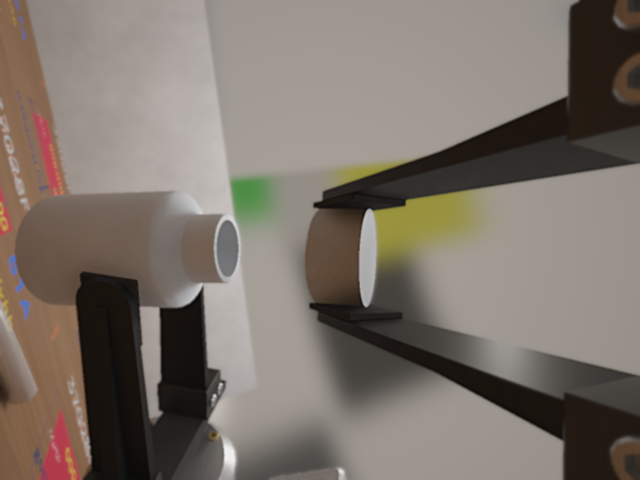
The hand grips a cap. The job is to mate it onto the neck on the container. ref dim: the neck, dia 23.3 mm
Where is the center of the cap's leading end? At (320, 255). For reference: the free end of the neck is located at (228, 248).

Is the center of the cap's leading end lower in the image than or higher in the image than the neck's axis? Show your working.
Leading end at (320, 255), neck at (228, 248)
Gap along the axis ≈ 31.4 mm
Pushed straight on, it lands at (223, 256)
Its miss has a component of 7.7 px toward the bottom of the picture
Scale that way ≈ 3.08 px/mm
Offset = 7.7 / 3.08 = 2.5 mm
Final answer: lower
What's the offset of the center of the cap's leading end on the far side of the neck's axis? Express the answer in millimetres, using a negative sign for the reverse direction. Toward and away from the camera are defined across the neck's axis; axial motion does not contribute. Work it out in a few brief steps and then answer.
Leading end at (320, 255), neck at (228, 248)
Gap along the axis ≈ 31.4 mm
Pushed straight on, it lands at (223, 256)
Its miss has a component of 5.2 px nearer to the camera
Scale that way ≈ 1.21 px/mm
Offset = 5.2 / 1.21 = 4.3 mm
Final answer: -4.3
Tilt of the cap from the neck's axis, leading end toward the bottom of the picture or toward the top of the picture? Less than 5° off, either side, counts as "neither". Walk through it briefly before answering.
Leading end at (320, 255)
10 mm back along its center line: (352, 256)
If it were straight, that would be at (352, 255)
The difference has a component of 1.4 px toward the bottom of the picture
At about 3.32 px/mm, that's 1.4 / 3.32 = 0.4 mm
Its rear end leans asin(0.4 / 10) = 2° that way, so its leading end points toward the top of the picture
Final answer: neither
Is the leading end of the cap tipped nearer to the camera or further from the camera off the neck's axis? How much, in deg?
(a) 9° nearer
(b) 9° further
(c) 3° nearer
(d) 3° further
b
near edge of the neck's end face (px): (214, 248)
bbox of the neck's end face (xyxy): [214, 214, 240, 282]
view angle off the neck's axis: 68°
